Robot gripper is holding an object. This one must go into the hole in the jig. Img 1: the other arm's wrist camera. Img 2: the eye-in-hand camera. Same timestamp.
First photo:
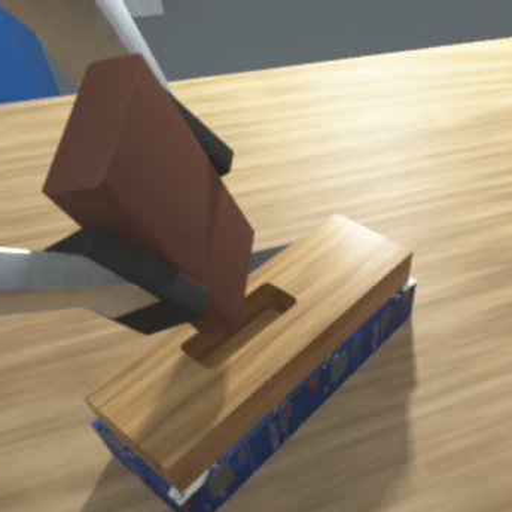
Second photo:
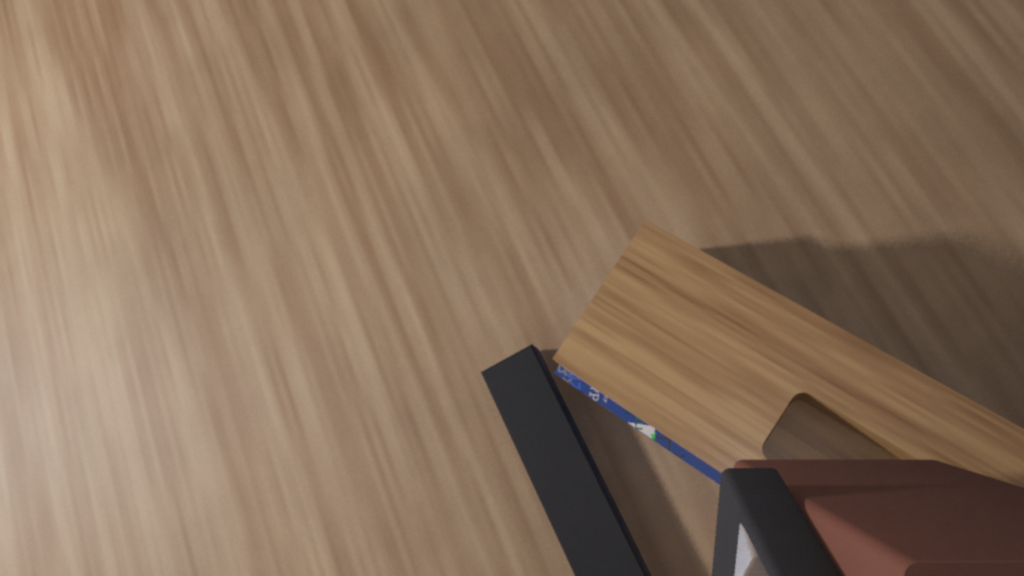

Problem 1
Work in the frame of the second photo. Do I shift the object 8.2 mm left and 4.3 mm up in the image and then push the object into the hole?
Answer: Not yet. That move goes the wrong way. Swing the object's back end 16° left and 13° up in the image, pivoting on its tip. Twist it 34° clockwise, as seen from its back end. Move the object 8.2 mm right and 4.3 mm up in the image. Then guide it straight in.
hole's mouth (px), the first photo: (241, 322)
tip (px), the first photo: (227, 279)
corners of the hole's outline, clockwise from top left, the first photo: (176, 347), (266, 280), (300, 300), (211, 372)
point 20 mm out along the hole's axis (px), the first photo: (231, 280)
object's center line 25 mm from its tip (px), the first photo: (190, 235)
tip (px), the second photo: (838, 498)
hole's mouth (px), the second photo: (871, 477)
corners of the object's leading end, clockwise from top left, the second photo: (732, 459), (941, 459), (943, 537), (734, 537)
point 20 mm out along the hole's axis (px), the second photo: (886, 473)
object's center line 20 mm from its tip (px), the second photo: (886, 523)
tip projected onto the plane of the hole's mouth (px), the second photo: (831, 499)
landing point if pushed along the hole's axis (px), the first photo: (233, 306)
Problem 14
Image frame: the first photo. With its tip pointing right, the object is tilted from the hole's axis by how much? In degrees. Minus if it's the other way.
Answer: +18
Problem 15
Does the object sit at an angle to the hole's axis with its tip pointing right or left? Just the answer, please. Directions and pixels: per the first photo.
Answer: right
